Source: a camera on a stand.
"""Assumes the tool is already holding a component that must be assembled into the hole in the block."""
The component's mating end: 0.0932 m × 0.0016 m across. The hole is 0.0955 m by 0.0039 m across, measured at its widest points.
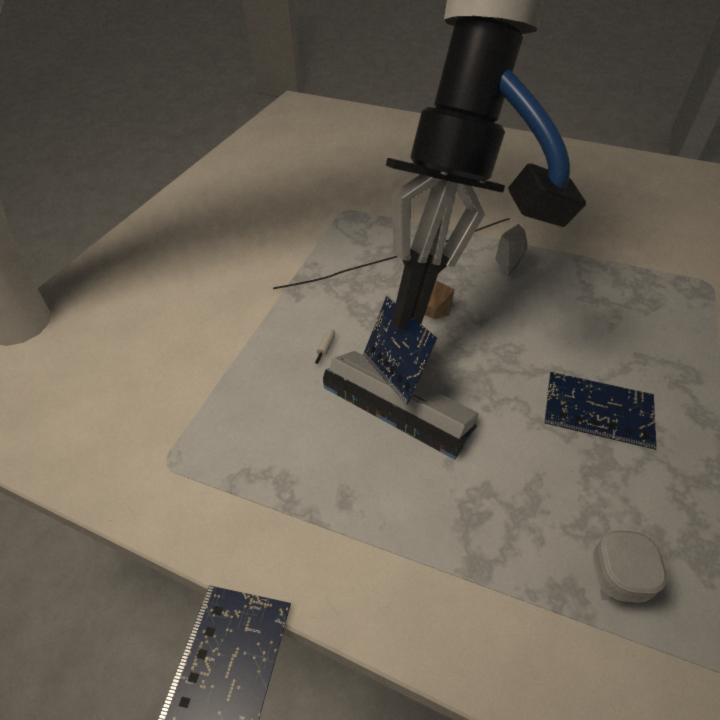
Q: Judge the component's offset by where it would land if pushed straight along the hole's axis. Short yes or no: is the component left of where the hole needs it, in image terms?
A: Yes

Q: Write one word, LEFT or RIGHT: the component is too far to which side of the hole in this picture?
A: LEFT

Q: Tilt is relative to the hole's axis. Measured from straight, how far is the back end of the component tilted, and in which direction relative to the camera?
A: 3°, away from the camera

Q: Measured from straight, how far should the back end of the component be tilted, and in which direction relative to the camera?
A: 3°, toward the camera

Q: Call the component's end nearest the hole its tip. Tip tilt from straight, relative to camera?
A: 3° toward the camera.

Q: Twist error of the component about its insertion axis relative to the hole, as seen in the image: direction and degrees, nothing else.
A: clockwise 36°

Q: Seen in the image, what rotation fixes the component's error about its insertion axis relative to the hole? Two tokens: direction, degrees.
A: anticlockwise 36

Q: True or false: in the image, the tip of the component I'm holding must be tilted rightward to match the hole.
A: True

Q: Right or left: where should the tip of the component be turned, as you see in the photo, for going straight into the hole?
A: right

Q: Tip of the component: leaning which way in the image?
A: Left
